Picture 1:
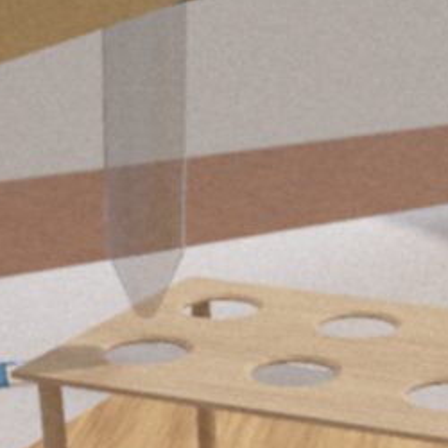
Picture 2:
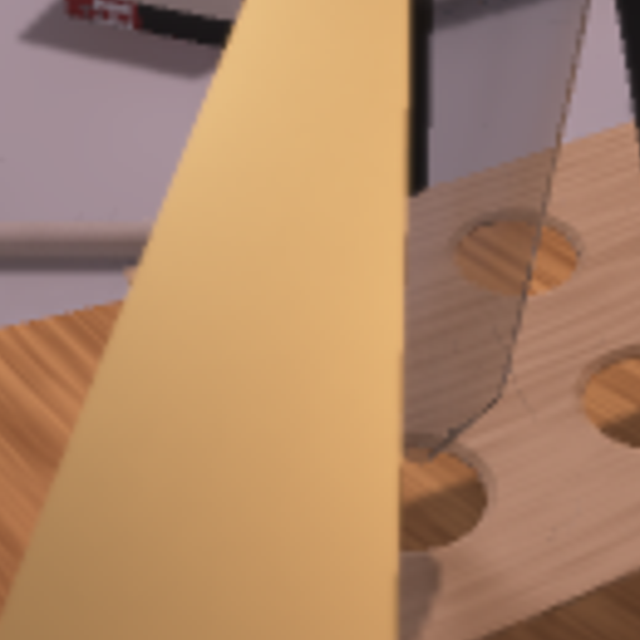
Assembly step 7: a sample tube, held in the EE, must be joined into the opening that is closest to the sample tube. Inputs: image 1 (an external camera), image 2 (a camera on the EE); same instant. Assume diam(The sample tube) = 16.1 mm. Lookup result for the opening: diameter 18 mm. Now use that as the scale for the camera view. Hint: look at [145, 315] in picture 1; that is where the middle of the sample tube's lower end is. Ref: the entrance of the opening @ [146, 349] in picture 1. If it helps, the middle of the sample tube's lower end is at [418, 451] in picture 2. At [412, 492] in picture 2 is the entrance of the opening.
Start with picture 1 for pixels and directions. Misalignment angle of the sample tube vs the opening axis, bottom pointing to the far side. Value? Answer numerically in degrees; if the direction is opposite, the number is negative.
5

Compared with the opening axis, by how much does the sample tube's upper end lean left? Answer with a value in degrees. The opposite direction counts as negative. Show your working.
Bottom at [145, 315]
50 mm back along its center line: [144, 77]
If it were straight, that would be at [129, 72]
The difference has a component of 14.5 px right
At about 5.14 px/mm, that's 14.5 / 5.14 = 2.8 mm
Its upper end leans asin(2.8 / 50) = 3° that way, so its bottom points left
Final answer: -3
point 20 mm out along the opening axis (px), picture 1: [140, 258]
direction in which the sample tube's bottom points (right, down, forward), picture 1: [-0.09, 0.86, 0.50]
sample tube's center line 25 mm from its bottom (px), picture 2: [447, 306]
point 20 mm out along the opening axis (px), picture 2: [414, 384]
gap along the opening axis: 7.8 mm
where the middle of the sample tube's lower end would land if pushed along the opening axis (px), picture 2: [417, 491]
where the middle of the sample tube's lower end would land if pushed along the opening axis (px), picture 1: [147, 349]

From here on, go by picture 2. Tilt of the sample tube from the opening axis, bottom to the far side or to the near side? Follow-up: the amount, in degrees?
0°
